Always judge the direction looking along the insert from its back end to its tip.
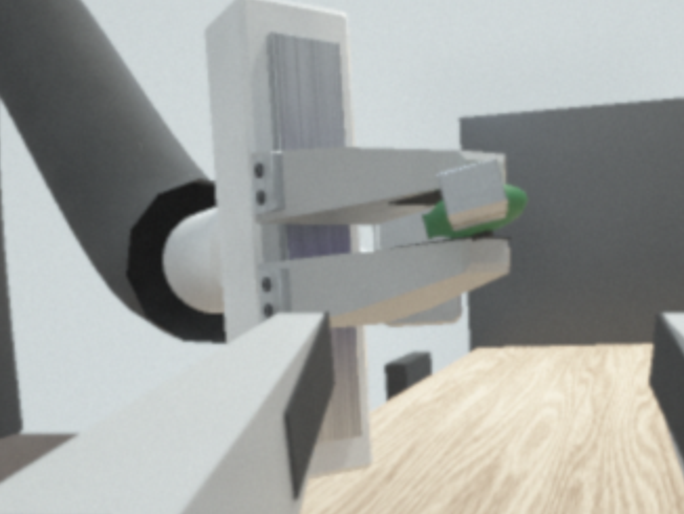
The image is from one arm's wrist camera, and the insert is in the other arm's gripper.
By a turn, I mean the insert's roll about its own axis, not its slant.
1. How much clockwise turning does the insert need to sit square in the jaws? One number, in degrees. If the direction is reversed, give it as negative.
-12.4
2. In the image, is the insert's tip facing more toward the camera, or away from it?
toward
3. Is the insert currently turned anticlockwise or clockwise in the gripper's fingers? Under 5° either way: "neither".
clockwise
